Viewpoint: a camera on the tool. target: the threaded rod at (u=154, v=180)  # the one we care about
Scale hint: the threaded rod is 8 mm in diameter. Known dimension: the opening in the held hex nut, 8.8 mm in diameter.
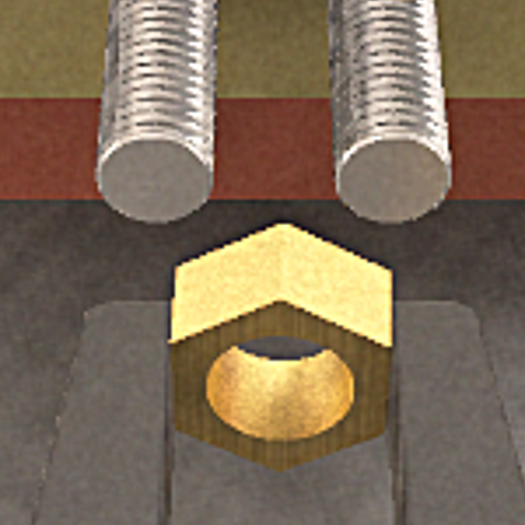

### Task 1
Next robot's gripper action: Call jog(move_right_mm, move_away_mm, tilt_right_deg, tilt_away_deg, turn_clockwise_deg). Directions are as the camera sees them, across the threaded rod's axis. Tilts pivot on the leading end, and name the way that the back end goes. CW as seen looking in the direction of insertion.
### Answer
jog(-8.4, 0.7, 2, 0, 0)

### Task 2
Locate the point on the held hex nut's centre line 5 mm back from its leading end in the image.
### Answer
(280, 368)

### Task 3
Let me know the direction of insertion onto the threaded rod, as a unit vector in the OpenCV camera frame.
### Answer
[0.00, -0.74, 0.67]

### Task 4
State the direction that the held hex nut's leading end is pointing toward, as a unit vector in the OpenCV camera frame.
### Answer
[0.03, -0.74, 0.67]

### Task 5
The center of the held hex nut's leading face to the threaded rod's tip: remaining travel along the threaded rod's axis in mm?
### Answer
13 mm

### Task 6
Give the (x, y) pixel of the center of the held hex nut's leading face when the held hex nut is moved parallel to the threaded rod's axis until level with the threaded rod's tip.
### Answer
(281, 176)

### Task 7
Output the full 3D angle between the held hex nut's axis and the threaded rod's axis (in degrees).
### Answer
2 degrees
